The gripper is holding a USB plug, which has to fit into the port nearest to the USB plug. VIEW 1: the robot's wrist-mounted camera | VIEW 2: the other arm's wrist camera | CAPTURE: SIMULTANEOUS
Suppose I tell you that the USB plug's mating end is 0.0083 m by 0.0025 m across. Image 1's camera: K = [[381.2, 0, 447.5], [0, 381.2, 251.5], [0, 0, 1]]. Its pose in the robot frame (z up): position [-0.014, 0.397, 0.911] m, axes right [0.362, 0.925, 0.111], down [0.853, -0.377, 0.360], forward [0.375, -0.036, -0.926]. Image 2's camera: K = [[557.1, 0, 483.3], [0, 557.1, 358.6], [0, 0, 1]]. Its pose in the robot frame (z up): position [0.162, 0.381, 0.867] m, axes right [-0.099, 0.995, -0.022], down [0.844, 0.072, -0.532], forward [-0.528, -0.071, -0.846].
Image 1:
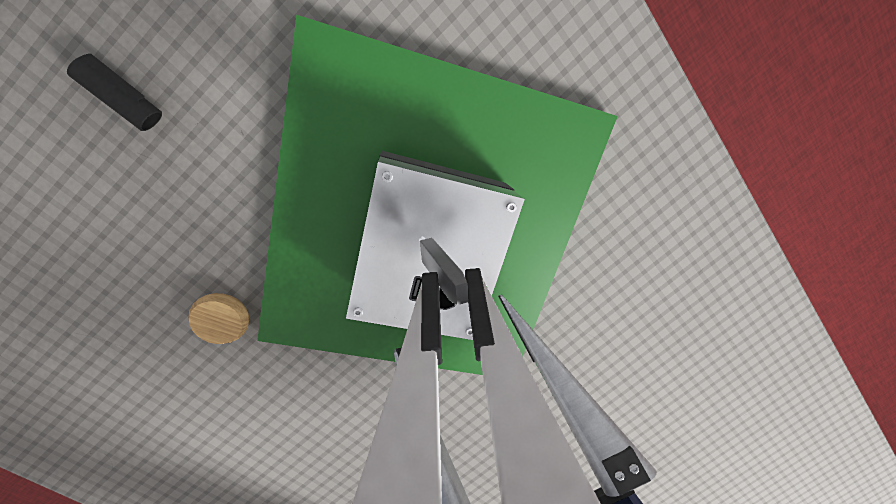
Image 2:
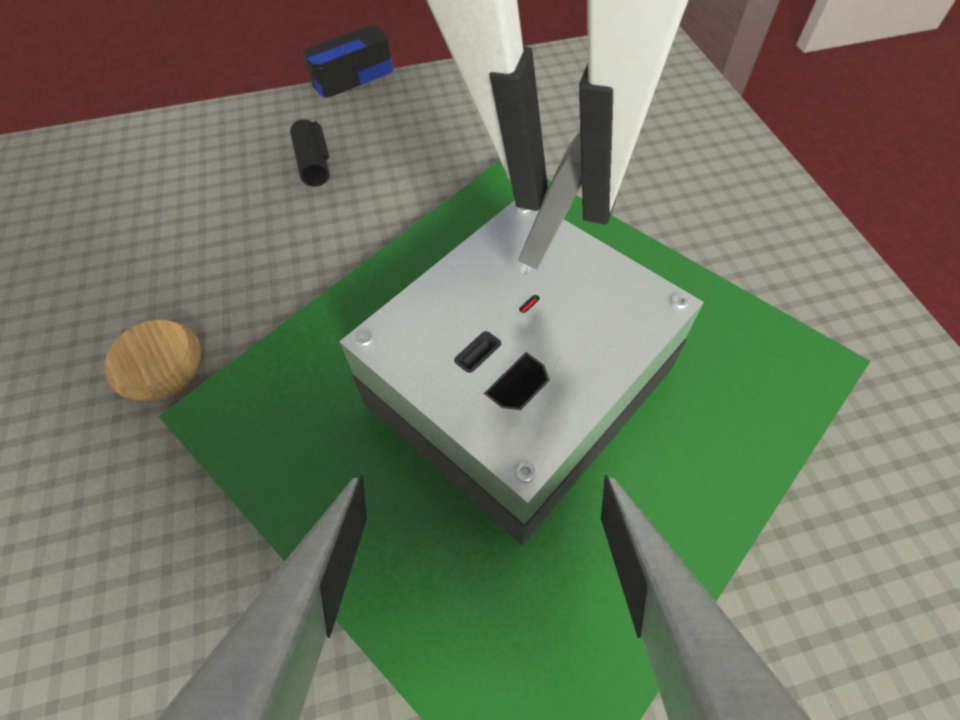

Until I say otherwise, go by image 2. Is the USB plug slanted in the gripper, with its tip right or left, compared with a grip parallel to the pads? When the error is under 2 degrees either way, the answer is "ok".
Left

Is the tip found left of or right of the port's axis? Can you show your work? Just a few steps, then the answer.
Tip at (527, 263), port at (529, 303)
Gap along the axis ≈ 10.5 mm
Pushed straight in, it lands at (526, 285)
Its miss has a component of 4.3 px left
Scale that way ≈ 3.17 px/mm
Offset = 4.3 / 3.17 = 1.4 mm
Final answer: Left

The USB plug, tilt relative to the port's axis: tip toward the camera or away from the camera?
Away

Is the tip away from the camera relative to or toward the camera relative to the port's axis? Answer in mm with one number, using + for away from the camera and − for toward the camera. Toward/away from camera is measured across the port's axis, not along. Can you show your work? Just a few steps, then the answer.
Image 2: tip at (527, 263), port at (529, 303)
Image 1: tip at (422, 244), port at (429, 248)
Let g be the gap along the axis, d the offset away from image 2's camera, and s the offset to the right in image 2
s ≈ -1.4 mm
In image 2 it looks 12.1 mm out along the axis: 0.61 g + 0.79 d = 12.1
In image 1 it looks -2.5 mm out along the axis: 0.36 g - 0.91 d - 0.2 s = -2.5
Solving: g = 10.5 mm, d = 7.2 mm
Final answer: 7.2

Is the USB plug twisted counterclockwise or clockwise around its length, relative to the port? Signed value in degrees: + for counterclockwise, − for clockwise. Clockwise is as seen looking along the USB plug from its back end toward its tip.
21

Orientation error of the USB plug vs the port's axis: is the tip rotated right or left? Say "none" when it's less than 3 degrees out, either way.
Left

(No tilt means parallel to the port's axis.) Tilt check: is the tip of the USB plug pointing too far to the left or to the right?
left
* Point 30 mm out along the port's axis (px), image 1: (433, 272)
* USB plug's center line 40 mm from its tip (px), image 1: (453, 283)
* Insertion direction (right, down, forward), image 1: [-0.11, -0.36, 0.93]
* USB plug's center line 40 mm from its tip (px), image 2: (569, 175)
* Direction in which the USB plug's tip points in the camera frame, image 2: [-0.18, 0.37, 0.91]
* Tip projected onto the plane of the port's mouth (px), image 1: (421, 237)
